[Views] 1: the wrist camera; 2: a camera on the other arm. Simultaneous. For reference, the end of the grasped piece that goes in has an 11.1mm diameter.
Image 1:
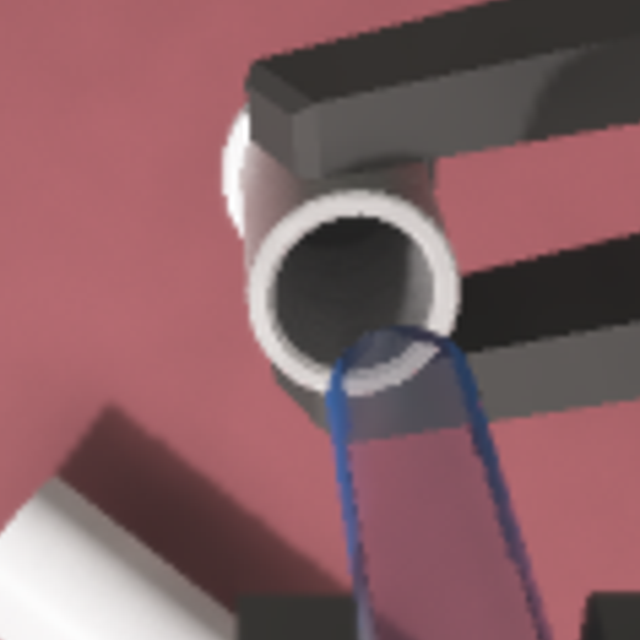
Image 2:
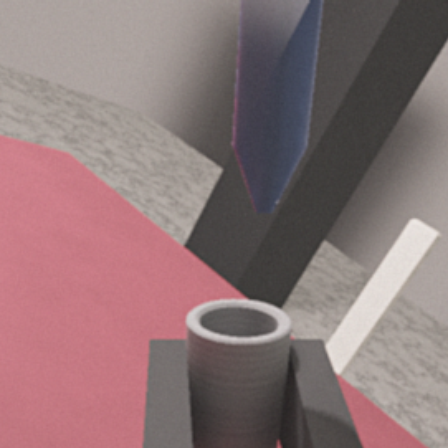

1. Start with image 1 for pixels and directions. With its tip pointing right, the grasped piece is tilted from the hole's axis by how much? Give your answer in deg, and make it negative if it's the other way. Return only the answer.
0
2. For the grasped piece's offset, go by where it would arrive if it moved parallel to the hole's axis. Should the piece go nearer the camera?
No
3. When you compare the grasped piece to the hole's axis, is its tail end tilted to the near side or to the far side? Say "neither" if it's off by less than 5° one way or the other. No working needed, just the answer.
neither
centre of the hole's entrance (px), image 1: (354,297)
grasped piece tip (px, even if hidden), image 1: (390,348)
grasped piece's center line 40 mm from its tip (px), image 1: (441,578)
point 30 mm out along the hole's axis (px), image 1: (380,433)
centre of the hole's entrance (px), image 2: (239,318)
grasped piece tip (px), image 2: (263,211)
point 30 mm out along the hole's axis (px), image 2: (251,138)
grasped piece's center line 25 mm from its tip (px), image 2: (278,32)
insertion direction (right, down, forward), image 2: [0.00, 0.87, 0.50]
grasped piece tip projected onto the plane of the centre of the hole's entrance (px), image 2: (254,323)
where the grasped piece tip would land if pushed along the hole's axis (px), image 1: (372,267)
